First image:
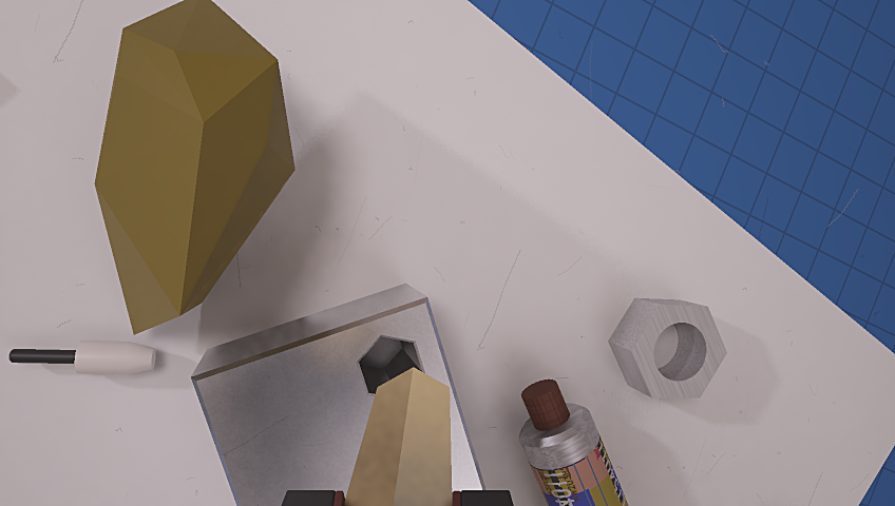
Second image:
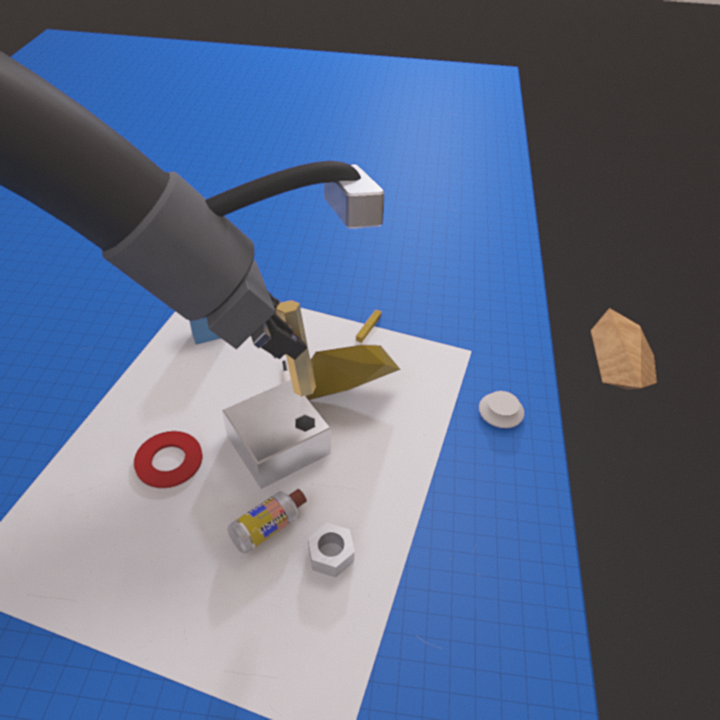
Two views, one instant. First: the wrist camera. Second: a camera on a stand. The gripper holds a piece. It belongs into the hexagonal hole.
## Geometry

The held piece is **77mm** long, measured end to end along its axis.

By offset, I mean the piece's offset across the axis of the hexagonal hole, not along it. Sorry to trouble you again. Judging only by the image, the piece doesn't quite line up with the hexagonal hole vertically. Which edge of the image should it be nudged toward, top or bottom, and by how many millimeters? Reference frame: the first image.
Bottom, 1.1 mm

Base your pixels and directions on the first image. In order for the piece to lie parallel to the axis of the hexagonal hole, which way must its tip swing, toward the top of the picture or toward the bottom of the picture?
down

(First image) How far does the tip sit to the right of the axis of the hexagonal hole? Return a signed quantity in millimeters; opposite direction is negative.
-1.1

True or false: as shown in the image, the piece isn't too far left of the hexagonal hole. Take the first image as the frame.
False

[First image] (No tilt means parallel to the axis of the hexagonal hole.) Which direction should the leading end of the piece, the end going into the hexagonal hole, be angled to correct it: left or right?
left

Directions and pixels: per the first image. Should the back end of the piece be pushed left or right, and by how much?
Right, 13°

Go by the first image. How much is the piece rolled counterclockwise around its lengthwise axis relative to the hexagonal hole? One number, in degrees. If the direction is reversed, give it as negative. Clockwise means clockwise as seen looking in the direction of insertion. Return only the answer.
-16

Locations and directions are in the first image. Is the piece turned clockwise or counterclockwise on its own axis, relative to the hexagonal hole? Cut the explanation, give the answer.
clockwise
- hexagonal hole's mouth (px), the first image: (391, 368)
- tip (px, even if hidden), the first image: (413, 406)
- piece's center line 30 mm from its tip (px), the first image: (405, 473)
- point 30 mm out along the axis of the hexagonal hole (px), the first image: (411, 398)
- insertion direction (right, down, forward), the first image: [-0.23, -0.06, 0.97]
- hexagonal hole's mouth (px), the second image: (305, 422)
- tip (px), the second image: (304, 390)
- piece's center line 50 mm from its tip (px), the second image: (294, 336)
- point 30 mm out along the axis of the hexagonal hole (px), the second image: (304, 399)
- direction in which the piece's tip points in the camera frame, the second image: [0.12, 0.82, 0.56]
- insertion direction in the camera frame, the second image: [-0.03, 0.70, 0.71]
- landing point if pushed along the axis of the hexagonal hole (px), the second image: (306, 421)
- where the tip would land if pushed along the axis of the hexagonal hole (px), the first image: (387, 364)

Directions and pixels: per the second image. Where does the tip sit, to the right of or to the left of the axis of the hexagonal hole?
right

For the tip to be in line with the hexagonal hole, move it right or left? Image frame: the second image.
left
